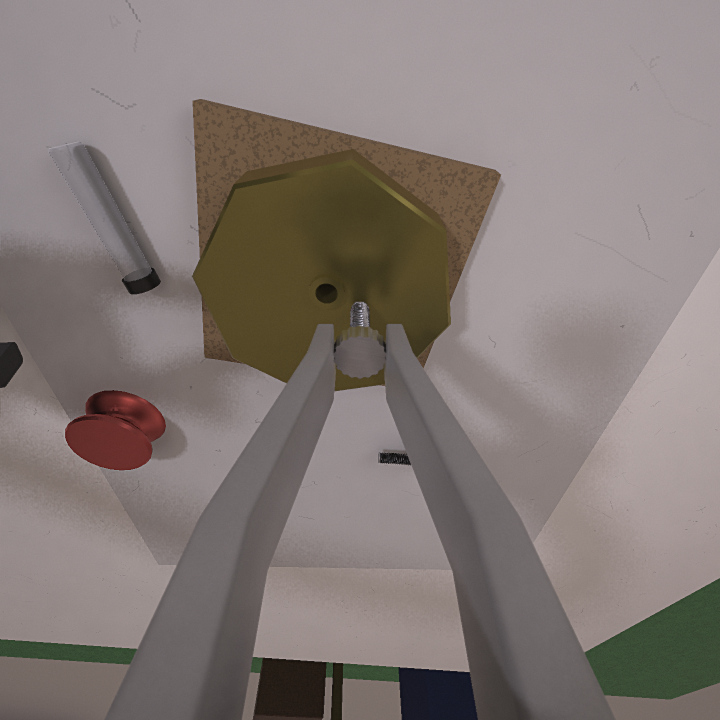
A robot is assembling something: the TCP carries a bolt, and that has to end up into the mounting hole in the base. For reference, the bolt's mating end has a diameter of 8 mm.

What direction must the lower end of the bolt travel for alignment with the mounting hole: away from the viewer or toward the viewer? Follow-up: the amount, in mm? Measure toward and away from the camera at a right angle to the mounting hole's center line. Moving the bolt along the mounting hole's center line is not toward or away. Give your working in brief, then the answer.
Tip at [359, 309], mounting hole at [326, 293]
Gap along the axis ≈ 1.1 mm
Pushed straight in, it lands at [359, 307]
Its miss has a component of 11.7 px away from the viewer
Scale that way ≈ 2.09 px/mm
Offset = 11.7 / 2.09 = 5.6 mm
Answer: 5.6 mm toward
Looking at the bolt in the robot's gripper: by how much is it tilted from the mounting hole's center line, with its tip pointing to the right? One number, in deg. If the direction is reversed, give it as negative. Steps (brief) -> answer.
Tip at [359, 309]
30 mm back along its center line: [359, 351]
If it were straight, that would be at [359, 351]
The difference has a component of 0.0 px to the right
At about 2.74 px/mm, that's 0.0 / 2.74 = 0.0 mm
Its tail end leans asin(0.0 / 30) = 0° that way
Answer: 0
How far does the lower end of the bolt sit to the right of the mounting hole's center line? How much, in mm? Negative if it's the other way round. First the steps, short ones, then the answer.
Tip at [359, 309], mounting hole at [326, 293]
Gap along the axis ≈ 1.1 mm
Pushed straight in, it lands at [359, 307]
Its miss has a component of 34.3 px to the right
Scale that way ≈ 2.37 px/mm
Offset = 34.3 / 2.37 = 14.5 mm
Answer: +14.5
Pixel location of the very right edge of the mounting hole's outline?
[337, 294]
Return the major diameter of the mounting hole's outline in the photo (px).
23
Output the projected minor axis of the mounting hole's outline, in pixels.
20
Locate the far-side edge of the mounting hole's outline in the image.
[326, 303]
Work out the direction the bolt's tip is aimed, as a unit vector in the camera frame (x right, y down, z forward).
[0.00, -0.62, 0.79]
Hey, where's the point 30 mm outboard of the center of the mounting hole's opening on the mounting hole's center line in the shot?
[320, 334]
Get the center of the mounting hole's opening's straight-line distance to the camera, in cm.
16.4 cm
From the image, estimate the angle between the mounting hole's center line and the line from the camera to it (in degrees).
29
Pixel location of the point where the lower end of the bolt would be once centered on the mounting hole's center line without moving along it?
[326, 294]
